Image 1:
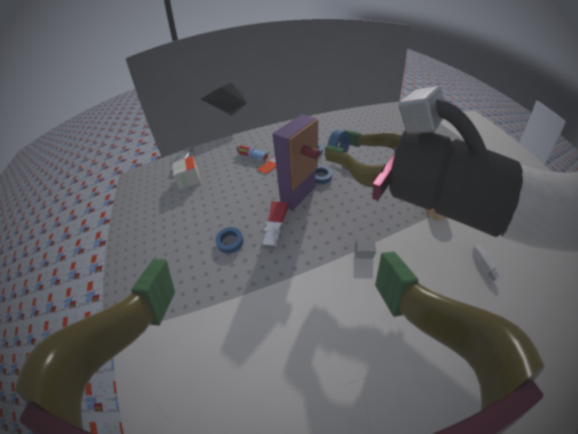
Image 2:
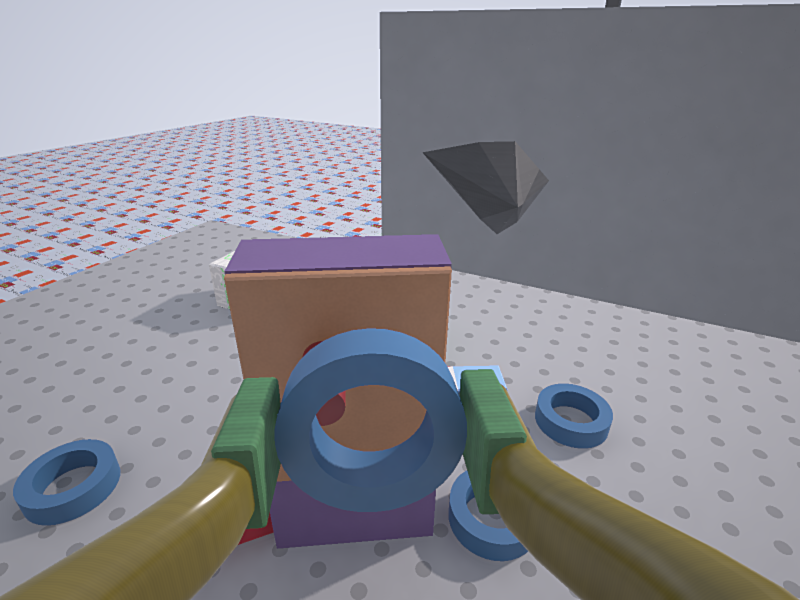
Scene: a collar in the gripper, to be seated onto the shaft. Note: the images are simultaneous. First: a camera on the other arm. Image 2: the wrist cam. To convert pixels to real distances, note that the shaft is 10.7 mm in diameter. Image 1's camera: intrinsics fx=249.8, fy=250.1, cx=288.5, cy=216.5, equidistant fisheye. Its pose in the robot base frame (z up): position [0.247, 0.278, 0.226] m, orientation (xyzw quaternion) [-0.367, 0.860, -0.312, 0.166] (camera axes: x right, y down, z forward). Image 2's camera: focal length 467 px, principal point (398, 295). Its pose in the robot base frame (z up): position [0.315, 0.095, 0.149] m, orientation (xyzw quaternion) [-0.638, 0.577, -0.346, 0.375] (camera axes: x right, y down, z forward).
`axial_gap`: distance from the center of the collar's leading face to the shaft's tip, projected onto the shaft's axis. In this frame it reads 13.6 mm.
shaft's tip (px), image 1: (317, 154)
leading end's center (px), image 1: (334, 144)
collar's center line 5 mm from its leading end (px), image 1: (339, 145)
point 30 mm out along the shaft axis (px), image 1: (343, 164)
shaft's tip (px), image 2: (320, 407)
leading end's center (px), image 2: (371, 406)
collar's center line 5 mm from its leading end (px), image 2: (371, 423)
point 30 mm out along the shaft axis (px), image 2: (310, 536)
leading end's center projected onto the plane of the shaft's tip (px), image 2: (368, 361)
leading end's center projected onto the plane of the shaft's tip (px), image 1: (323, 140)
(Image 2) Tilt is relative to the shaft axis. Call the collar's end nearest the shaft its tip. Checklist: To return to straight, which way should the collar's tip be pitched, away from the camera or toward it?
The tip should be pitched 7° toward the camera.
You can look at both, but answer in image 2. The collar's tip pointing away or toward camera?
away
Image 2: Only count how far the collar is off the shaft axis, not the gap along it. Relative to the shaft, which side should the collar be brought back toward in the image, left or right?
Left
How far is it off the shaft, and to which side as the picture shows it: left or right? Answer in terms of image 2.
10 mm to the right
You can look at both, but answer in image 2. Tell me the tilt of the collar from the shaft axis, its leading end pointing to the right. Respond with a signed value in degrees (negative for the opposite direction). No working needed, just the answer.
2
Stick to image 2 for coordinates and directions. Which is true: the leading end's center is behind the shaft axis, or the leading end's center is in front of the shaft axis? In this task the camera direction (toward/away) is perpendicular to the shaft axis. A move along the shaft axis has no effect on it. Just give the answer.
in front
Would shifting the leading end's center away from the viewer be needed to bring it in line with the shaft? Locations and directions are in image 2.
yes
